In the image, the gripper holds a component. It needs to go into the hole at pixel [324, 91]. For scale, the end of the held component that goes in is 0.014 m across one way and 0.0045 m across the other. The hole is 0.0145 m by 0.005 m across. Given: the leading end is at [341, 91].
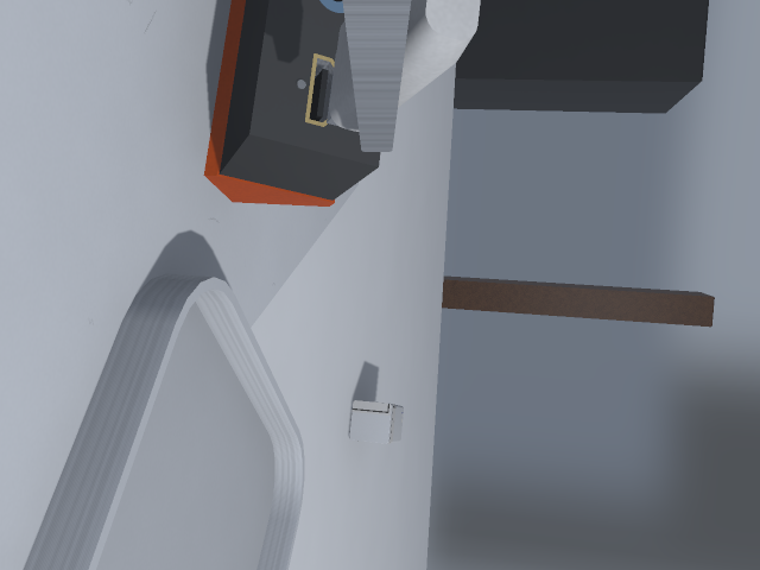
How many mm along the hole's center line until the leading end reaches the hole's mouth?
20.8 mm
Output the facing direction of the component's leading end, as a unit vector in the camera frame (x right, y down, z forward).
[-0.35, 0.08, 0.93]
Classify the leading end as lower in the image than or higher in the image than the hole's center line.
lower
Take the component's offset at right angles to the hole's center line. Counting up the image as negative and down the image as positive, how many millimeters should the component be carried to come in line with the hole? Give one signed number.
-8.9 mm
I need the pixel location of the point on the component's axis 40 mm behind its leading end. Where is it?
[427, 4]
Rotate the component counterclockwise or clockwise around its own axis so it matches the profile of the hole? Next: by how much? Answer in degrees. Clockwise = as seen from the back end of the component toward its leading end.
clockwise, 1°
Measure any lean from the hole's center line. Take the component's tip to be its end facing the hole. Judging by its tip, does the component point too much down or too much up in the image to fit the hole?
up
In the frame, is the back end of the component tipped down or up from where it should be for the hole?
down
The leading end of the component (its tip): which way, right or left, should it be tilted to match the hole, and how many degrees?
Left, 2°
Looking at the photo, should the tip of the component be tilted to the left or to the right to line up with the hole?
To the left.
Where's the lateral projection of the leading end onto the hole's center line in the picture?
[359, 51]
